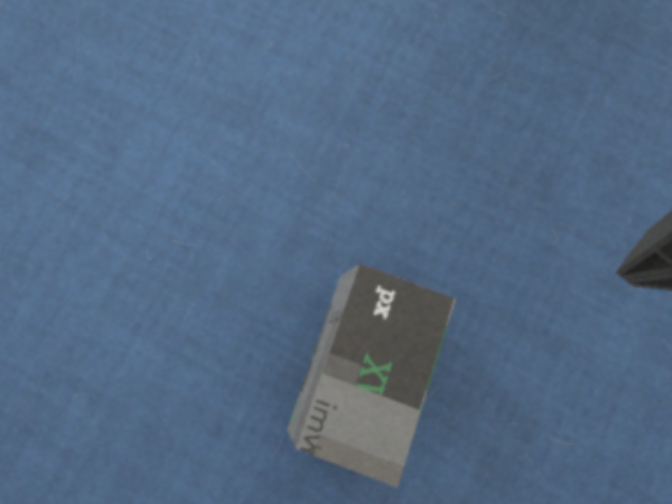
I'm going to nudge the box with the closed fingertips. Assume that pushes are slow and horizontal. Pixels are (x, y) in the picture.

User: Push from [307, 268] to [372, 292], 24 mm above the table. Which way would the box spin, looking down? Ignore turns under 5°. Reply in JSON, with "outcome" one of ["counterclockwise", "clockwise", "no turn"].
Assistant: {"outcome": "clockwise"}
